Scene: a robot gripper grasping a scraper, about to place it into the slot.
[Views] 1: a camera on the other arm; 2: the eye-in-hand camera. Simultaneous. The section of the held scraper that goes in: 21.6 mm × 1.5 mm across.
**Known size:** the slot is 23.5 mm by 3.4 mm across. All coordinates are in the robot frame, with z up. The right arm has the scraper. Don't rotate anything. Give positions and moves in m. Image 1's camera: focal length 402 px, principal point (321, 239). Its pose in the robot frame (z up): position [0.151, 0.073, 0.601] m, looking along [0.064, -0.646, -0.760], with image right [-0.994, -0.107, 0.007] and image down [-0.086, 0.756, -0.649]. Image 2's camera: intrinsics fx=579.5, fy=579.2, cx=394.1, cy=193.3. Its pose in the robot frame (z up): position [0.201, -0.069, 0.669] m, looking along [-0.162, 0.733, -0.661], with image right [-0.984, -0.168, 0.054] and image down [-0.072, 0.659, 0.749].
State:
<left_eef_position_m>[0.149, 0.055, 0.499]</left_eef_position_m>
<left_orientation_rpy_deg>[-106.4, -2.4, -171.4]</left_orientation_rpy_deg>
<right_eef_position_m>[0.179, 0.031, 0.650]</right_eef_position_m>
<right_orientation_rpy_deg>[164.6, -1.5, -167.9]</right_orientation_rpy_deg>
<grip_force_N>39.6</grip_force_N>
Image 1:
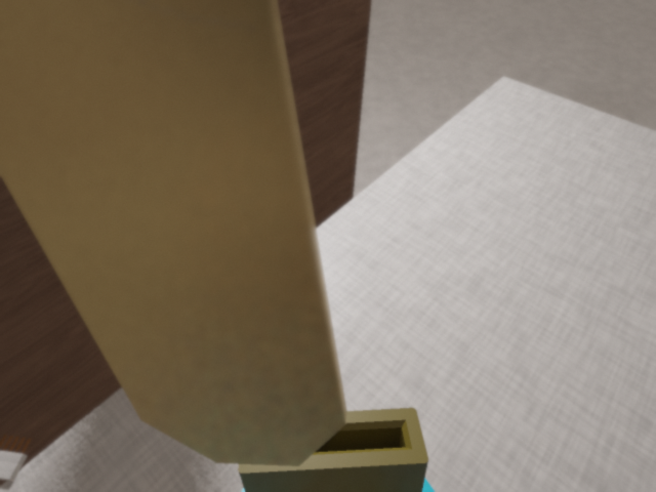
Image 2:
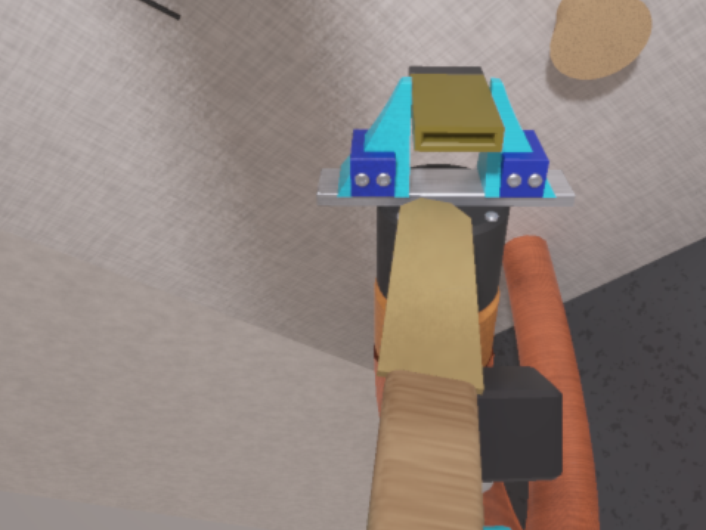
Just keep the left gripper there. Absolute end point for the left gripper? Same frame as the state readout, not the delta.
[0.149, 0.055, 0.499]
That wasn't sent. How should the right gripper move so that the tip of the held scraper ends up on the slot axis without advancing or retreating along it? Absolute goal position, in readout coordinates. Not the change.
[0.172, 0.018, 0.647]
